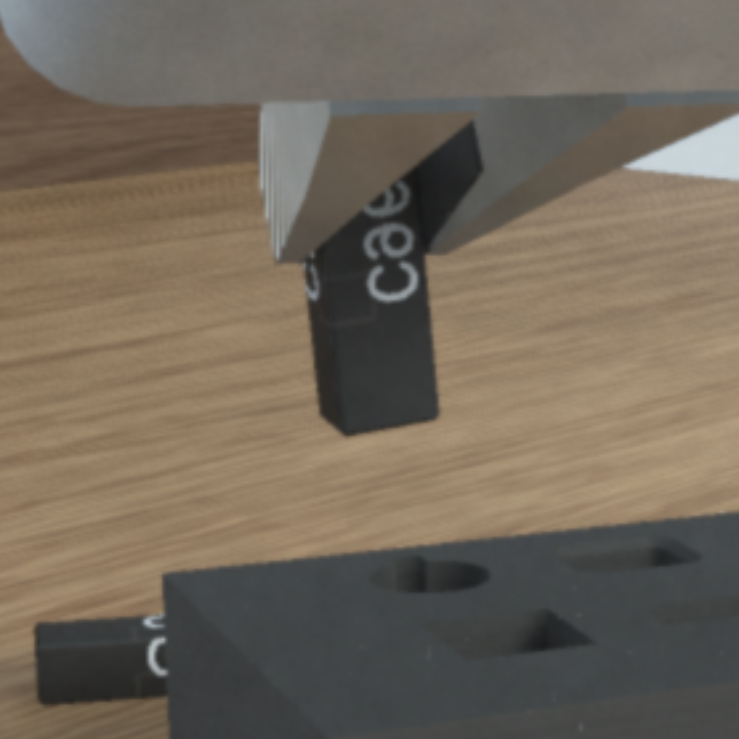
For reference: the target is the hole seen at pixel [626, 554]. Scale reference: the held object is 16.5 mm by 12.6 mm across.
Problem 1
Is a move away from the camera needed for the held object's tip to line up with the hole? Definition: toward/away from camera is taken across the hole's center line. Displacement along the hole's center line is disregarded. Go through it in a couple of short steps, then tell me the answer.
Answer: Tip at (380, 420), hole at (626, 554)
Gap along the axis ≈ 26.7 mm
Pushed straight in, it lands at (383, 580)
Its miss has a component of 23.2 px toward the camera
Scale that way ≈ 1.59 px/mm
Offset = 23.2 / 1.59 = 14.6 mm
So: yes

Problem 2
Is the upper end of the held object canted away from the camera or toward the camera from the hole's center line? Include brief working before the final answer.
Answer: If it were straight, the held object would be seen about 78° from end-on
It's seen about 73° from end-on
Its upper end leans 78 - 73 = 5° toward the camera, so its tip points away from the camera
So: toward

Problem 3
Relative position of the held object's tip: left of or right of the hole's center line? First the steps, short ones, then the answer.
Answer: Tip at (380, 420), hole at (626, 554)
Gap along the axis ≈ 26.7 mm
Pushed straight in, it lands at (383, 580)
Its miss has a component of 242.5 px left
Scale that way ≈ 6.08 px/mm
Offset = 242.5 / 6.08 = 39.9 mm
So: left

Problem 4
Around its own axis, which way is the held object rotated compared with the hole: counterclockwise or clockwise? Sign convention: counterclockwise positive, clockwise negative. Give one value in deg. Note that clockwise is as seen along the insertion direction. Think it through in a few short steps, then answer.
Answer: Across its tip, its midline runs from (335, 428) to (423, 412)
Matched to the hole, that would run from (335, 428) to (423, 412)
So it's rolled about 0°
So: 0

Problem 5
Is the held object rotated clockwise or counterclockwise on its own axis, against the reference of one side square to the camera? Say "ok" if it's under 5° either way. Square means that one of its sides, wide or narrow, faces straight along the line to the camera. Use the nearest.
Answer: counterclockwise

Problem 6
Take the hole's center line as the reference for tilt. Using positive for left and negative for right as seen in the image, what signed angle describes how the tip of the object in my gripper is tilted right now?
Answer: -4°

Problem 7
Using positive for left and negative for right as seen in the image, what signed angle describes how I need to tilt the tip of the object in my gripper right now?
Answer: 4°

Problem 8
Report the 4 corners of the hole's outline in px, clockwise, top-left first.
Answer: (554, 549), (660, 537), (698, 559), (589, 571)

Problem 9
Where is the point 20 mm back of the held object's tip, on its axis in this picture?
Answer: (367, 299)

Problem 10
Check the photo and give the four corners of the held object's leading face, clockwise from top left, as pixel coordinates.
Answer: (325, 419), (412, 403), (435, 420), (346, 437)

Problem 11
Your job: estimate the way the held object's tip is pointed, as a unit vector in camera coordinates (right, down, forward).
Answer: [0.03, 0.94, 0.34]

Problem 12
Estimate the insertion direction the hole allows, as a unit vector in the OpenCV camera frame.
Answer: [-0.02, 0.97, 0.24]
